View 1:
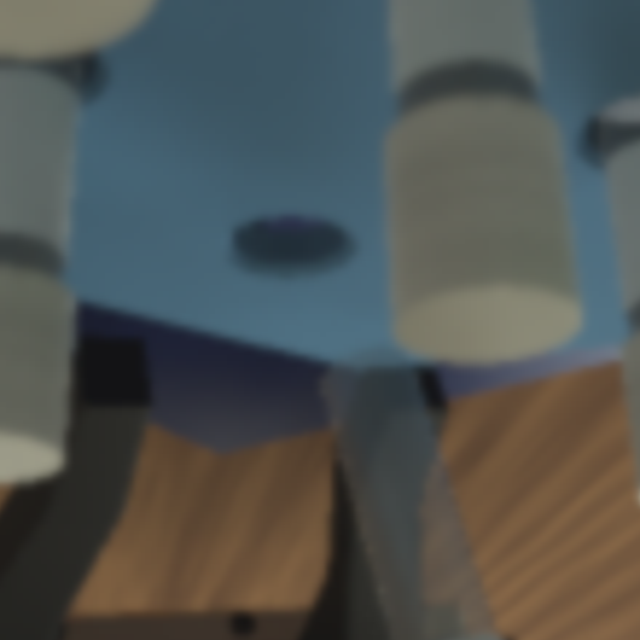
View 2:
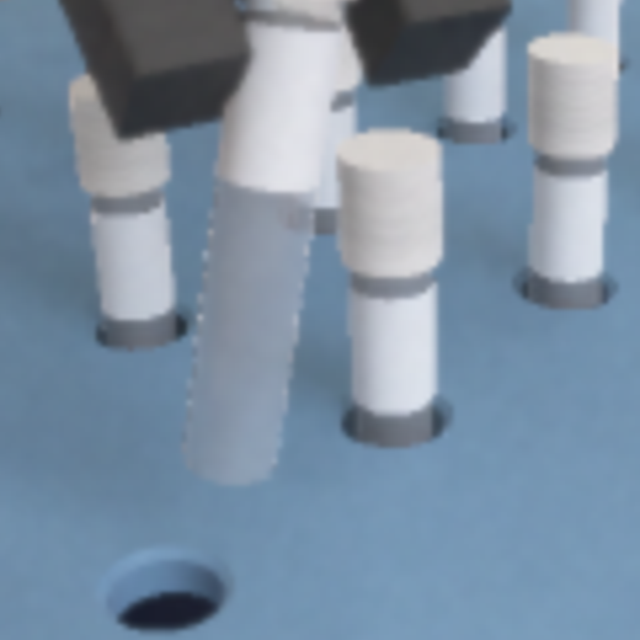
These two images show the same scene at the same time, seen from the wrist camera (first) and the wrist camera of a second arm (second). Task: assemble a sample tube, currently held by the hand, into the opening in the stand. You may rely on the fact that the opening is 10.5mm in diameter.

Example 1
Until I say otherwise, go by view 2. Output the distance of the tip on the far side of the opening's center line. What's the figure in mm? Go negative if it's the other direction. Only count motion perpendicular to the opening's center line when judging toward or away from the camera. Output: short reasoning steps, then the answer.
View 2: tip at [227, 466], opening at [165, 587]
View 1: tip at [364, 368], opening at [289, 248]
Let g be the gap along the axis, d the offset away from view 2's camera, and s the offset to the right in view 2
s ≈ 6.4 mm
In view 2 it looks 9.6 mm out along the axis: 0.79 g + 0.61 d - 0.02 s = 9.6
In view 1 it looks 10.5 mm out along the axis: 0.89 g - 0.44 d + 0.1 s = 10.5
Solving: g = 11.6 mm, d = 1.0 mm
=> 1.0
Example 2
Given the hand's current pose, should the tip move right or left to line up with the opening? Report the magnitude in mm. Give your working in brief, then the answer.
Tip at [227, 466], opening at [165, 587]
Gap along the axis ≈ 11.5 mm
Pushed straight in, it lands at [236, 574]
Its miss has a component of 72.3 px right
Scale that way ≈ 11.38 px/mm
Offset = 72.3 / 11.38 = 6.4 mm
=> left, 6.4 mm
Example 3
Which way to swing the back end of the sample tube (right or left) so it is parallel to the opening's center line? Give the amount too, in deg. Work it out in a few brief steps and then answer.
Tip at [227, 466]
30 mm back along its center line: [276, 118]
If it were straight, that would be at [200, 134]
The difference has a component of 79.1 px right
At about 13.22 px/mm, that's 79.1 / 13.22 = 6.0 mm
Its back end leans asin(6.0 / 30) = 12° that way, so its tip points left
=> left, 12°
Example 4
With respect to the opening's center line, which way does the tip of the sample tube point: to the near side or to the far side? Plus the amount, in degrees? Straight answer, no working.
near side, 8°
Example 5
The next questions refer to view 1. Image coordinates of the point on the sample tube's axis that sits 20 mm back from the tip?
[431, 589]
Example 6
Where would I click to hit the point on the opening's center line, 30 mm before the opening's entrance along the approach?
[292, 585]
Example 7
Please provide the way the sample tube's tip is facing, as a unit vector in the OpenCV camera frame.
[-0.26, -0.80, 0.55]
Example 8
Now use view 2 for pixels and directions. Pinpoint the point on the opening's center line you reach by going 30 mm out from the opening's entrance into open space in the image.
[130, 282]
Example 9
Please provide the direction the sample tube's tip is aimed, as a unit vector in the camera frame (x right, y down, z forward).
[-0.12, 0.85, 0.52]
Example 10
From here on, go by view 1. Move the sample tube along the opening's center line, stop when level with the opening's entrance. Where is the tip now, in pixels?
[360, 249]
